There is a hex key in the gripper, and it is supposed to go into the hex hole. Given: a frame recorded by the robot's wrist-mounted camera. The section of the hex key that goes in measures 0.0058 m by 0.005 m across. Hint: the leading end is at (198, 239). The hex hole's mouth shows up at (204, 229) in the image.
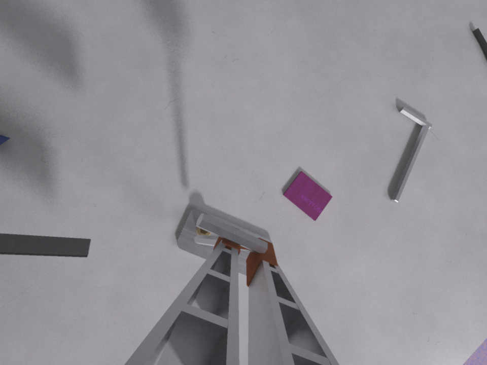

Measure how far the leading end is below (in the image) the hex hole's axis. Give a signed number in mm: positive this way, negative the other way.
5.8

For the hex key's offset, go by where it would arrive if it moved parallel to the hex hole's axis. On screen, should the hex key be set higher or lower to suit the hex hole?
higher
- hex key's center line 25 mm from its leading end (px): (212, 240)

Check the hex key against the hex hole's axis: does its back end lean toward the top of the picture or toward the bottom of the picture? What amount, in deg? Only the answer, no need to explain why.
1° up
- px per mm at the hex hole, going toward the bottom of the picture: 1.5
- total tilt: 18°
